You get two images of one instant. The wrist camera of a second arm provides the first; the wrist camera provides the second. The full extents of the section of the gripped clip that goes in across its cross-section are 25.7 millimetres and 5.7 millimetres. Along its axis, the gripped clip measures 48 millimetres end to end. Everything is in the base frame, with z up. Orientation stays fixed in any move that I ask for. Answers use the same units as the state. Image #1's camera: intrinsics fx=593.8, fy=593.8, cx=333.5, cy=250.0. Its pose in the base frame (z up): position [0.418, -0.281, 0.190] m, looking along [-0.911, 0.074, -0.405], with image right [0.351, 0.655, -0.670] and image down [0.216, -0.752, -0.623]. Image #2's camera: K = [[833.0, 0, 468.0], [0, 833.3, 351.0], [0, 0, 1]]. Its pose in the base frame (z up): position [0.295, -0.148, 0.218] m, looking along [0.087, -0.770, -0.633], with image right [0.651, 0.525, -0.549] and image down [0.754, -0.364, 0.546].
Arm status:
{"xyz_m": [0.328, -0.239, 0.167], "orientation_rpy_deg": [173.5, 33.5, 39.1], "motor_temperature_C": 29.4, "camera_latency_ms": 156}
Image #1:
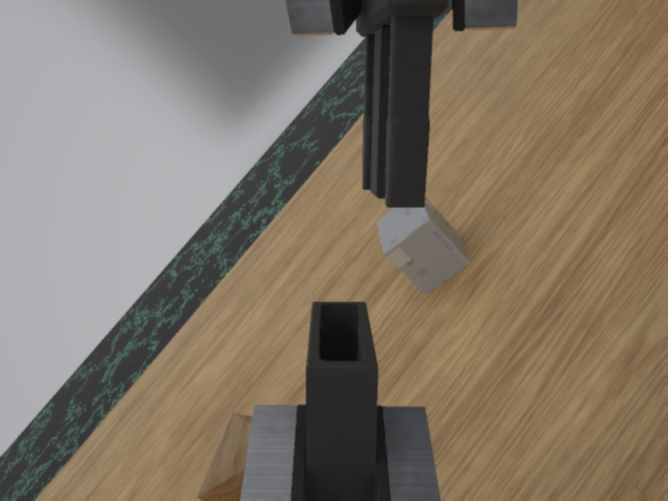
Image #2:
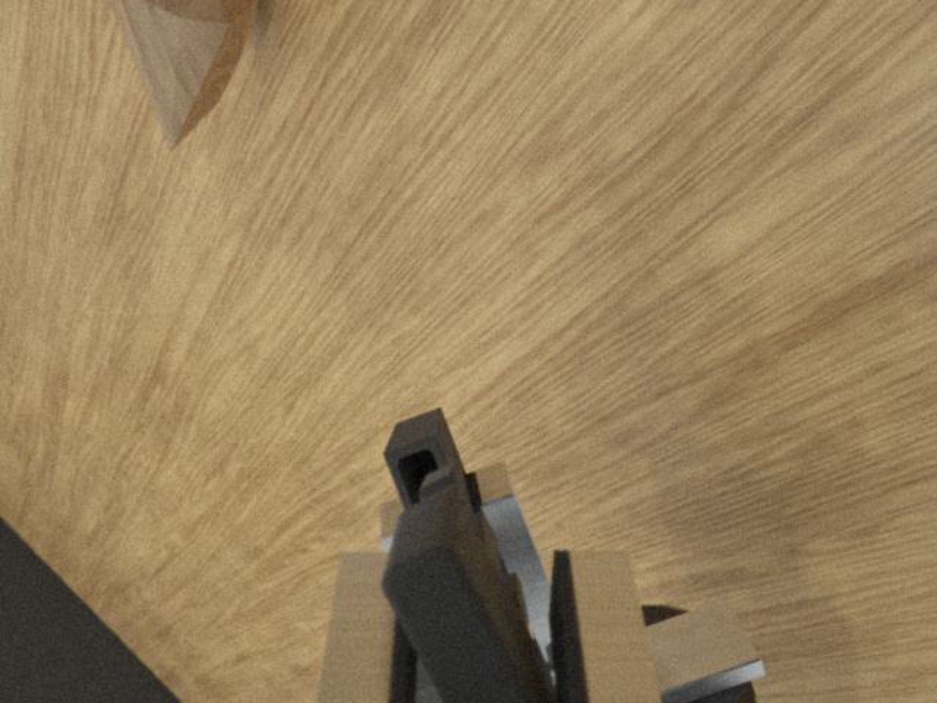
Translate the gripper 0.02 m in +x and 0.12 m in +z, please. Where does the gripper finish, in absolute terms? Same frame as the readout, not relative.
[0.348, -0.239, 0.287]
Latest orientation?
[173.5, 33.5, 39.1]
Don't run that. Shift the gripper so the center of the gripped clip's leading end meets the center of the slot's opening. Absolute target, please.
[0.328, -0.261, 0.158]
